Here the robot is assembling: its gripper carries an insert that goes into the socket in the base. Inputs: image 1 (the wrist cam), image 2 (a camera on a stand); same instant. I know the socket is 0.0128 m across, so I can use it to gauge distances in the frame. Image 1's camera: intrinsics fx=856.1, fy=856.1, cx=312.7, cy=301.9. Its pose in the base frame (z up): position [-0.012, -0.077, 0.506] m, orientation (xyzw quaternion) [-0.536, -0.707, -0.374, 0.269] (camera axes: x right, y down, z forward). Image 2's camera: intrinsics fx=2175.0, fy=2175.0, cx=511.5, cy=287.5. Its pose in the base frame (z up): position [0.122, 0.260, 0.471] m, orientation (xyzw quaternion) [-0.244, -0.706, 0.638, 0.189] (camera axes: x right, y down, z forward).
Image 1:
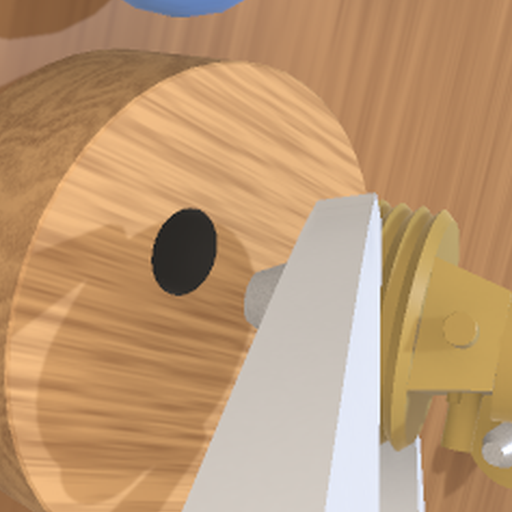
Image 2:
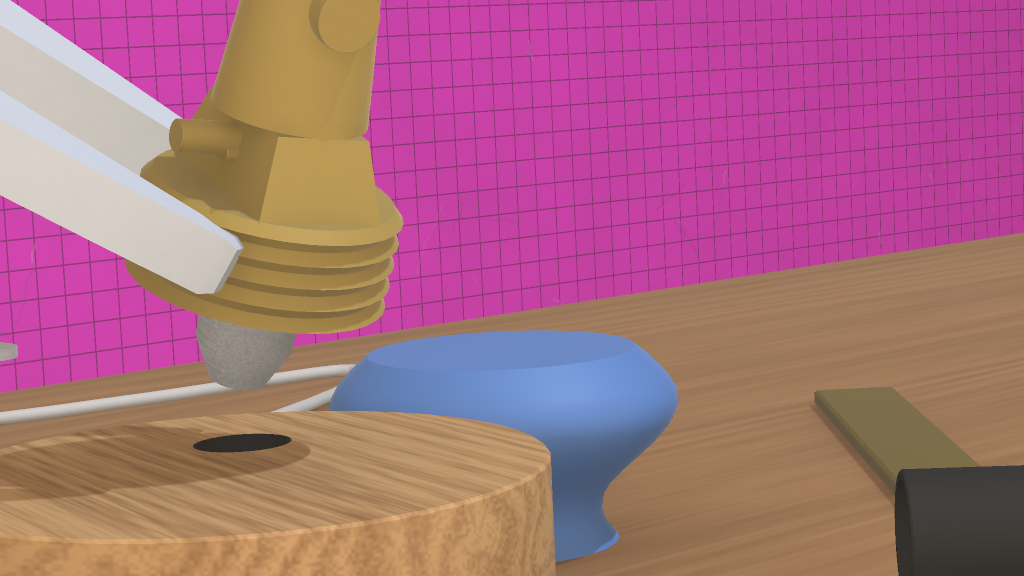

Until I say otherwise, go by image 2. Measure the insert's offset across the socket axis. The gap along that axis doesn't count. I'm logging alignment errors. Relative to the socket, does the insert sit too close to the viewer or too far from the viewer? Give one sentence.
It sits too close to the viewer.
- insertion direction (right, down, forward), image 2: [0.04, 0.99, 0.12]
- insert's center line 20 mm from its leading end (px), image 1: x=389, y=324
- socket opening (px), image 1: x=185, y=252
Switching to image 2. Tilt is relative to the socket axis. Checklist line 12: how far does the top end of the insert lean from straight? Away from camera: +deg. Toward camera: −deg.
-14°
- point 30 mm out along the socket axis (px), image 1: x=355, y=302
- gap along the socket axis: 0.010 m
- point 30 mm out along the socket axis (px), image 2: x=228, y=214
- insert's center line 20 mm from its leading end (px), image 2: x=266, y=231
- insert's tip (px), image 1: x=254, y=296
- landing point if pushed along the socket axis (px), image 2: x=241, y=452
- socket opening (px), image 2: x=242, y=442
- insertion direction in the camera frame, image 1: [-0.78, -0.24, 0.58]
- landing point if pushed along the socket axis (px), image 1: x=206, y=281
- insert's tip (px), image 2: x=237, y=378
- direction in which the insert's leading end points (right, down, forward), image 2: [-0.22, 0.92, 0.32]
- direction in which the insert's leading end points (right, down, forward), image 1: [-0.94, -0.19, 0.28]
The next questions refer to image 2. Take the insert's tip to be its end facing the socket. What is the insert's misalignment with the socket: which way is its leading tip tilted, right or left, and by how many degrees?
Left, 13 degrees
